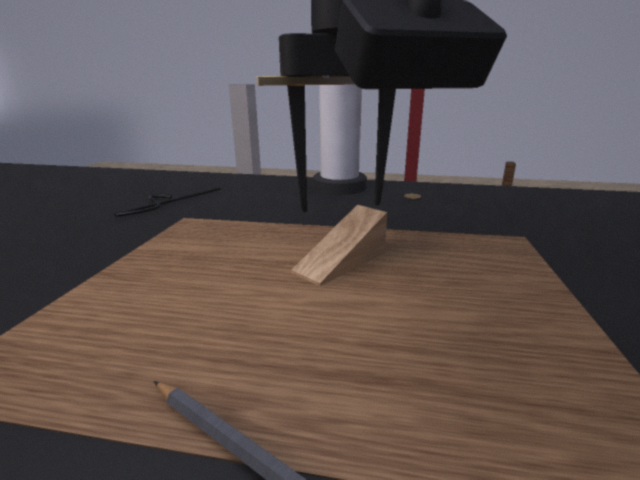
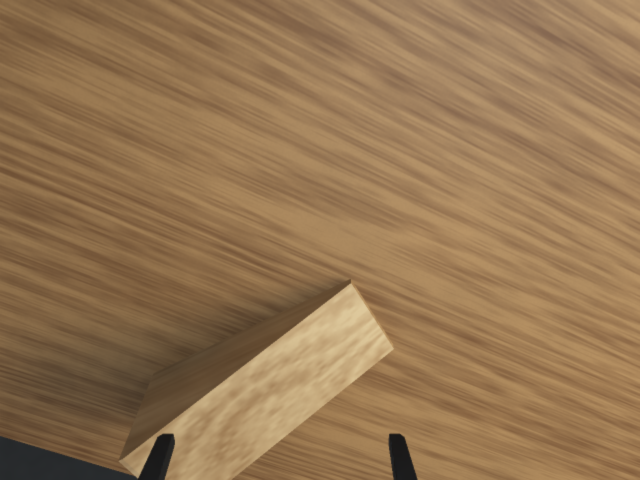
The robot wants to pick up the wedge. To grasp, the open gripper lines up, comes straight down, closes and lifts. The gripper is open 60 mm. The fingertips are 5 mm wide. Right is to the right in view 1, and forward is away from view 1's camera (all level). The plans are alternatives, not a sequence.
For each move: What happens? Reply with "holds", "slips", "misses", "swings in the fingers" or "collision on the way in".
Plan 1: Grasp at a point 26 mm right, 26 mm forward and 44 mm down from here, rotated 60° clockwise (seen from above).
collision on the way in
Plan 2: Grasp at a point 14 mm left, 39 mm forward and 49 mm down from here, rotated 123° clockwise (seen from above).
slips
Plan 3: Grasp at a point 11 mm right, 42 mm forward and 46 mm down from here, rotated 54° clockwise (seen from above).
holds
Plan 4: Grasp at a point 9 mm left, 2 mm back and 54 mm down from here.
slips
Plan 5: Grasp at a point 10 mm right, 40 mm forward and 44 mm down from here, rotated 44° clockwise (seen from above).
holds
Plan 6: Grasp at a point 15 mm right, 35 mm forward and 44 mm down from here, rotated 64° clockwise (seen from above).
holds
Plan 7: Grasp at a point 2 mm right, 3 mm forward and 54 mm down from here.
slips
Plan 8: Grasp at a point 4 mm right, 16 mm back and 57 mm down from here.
misses
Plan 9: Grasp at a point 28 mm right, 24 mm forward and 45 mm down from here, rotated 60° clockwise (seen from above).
collision on the way in
